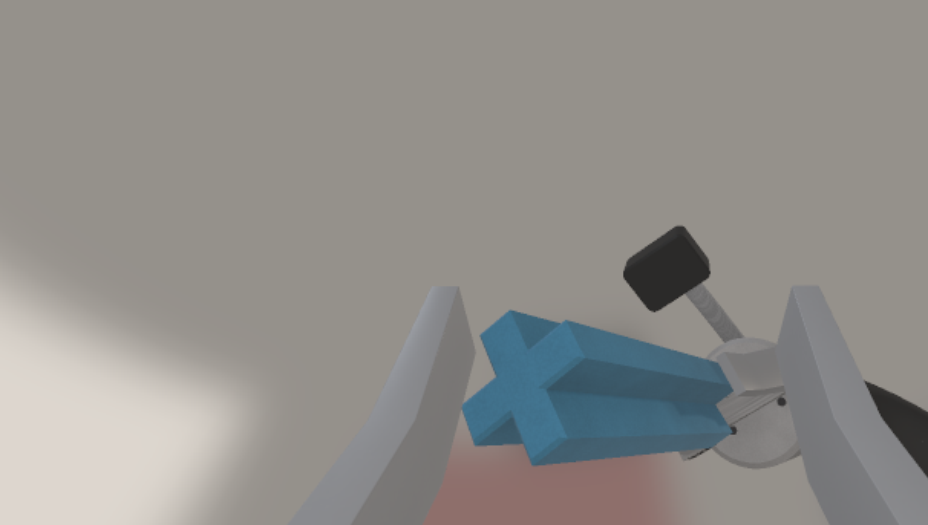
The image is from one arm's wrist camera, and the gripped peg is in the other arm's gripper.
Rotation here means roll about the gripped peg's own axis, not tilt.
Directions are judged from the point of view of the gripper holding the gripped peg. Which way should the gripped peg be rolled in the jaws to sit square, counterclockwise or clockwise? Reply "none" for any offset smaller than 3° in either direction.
Counterclockwise
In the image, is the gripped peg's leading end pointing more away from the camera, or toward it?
Toward
